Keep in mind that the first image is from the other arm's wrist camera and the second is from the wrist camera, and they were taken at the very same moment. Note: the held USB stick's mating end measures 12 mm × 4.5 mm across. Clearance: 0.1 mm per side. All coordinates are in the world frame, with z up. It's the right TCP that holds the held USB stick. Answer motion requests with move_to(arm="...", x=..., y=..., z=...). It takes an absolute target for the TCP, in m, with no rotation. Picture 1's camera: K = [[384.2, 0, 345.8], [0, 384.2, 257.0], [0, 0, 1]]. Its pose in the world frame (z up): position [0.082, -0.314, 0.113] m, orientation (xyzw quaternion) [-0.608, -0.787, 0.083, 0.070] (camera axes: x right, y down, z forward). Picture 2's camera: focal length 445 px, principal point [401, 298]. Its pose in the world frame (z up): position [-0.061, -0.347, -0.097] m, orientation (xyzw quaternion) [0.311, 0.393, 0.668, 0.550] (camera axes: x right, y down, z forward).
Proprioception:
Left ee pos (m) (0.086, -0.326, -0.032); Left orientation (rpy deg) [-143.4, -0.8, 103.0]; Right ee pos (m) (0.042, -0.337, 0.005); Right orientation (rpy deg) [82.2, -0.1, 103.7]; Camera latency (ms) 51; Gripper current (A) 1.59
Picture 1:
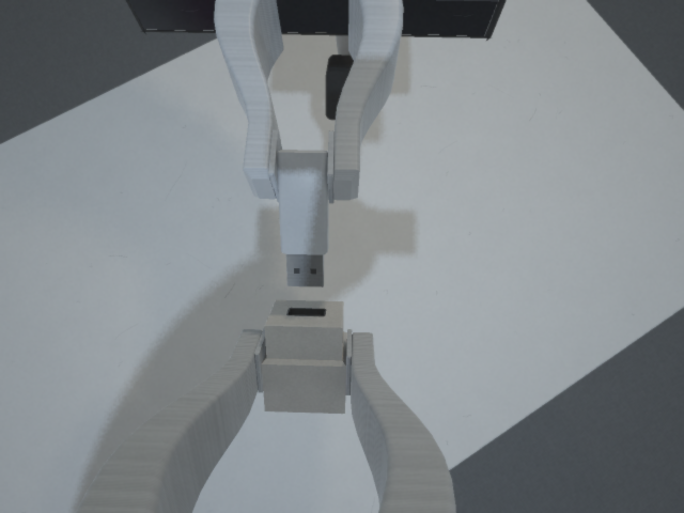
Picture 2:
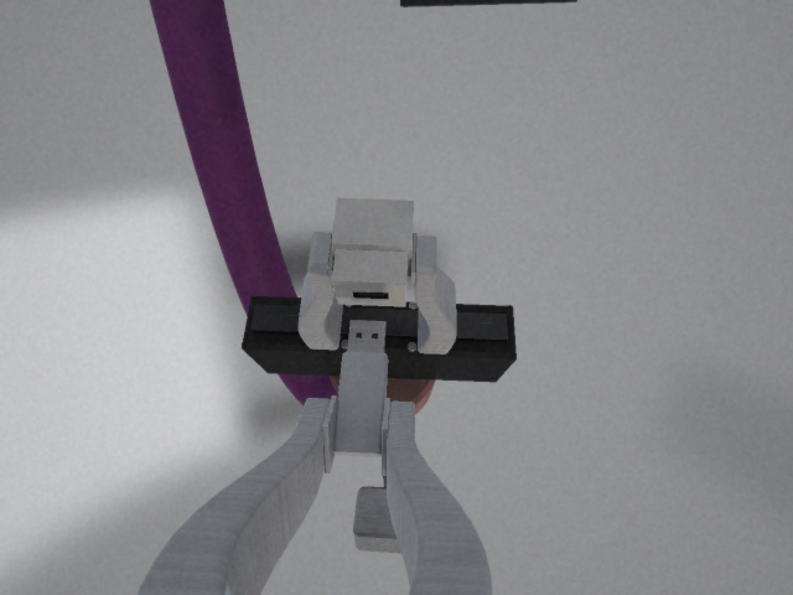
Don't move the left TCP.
move_to(arm="left", x=0.086, y=-0.326, z=-0.032)

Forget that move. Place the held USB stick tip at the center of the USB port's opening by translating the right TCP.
move_to(arm="right", x=0.051, y=-0.335, z=-0.001)
